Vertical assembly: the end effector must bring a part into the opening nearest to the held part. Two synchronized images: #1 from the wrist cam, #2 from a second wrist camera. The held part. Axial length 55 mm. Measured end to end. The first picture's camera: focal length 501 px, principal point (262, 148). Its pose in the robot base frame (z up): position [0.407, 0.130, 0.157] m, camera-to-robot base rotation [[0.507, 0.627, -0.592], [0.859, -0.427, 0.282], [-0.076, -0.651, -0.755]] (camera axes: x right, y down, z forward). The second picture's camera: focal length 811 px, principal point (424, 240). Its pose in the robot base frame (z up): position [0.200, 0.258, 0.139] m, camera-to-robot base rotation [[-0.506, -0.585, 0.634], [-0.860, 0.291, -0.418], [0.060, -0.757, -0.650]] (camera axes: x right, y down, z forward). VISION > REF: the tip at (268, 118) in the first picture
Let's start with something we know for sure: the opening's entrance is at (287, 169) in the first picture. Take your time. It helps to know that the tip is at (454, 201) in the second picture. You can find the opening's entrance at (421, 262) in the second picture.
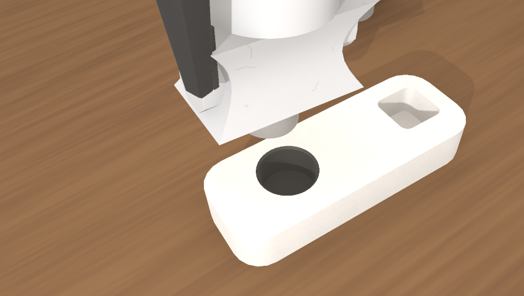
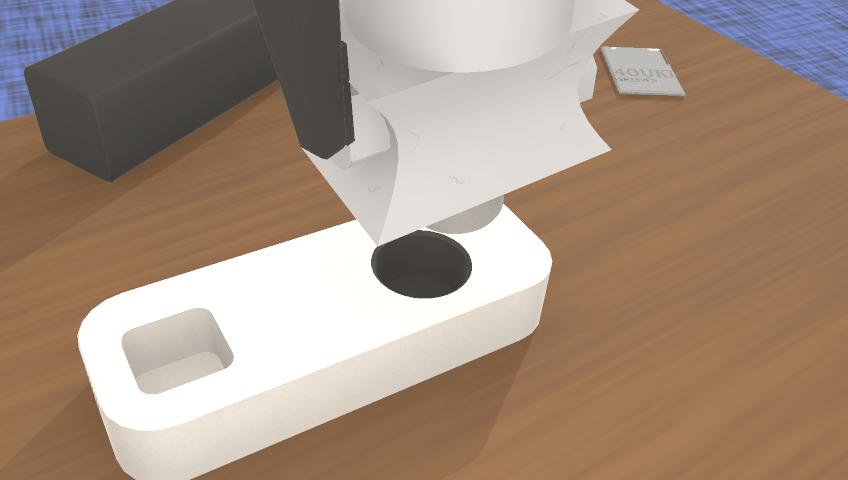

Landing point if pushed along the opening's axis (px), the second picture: (445, 278)
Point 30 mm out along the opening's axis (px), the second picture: (430, 150)
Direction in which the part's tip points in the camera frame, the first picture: [0.01, 0.71, 0.71]
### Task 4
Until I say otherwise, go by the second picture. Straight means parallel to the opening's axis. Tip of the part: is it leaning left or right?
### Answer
Right.
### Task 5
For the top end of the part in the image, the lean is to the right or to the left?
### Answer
left
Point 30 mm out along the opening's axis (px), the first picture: (283, 109)
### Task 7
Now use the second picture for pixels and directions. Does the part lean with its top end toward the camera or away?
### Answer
toward
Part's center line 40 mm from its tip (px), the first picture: (268, 9)
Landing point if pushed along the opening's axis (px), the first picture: (272, 160)
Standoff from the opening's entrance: 0.0214 m
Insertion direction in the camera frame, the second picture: [-0.06, 0.76, 0.65]
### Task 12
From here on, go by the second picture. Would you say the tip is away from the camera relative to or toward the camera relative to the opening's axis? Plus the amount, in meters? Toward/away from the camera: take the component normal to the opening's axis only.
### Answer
Toward, 0.0045 m
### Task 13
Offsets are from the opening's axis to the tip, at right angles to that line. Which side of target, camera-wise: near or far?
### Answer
Near.
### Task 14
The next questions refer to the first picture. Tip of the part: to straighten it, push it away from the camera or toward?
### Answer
Away
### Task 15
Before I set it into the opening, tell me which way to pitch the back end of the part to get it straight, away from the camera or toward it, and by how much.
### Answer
Toward the camera by 4°
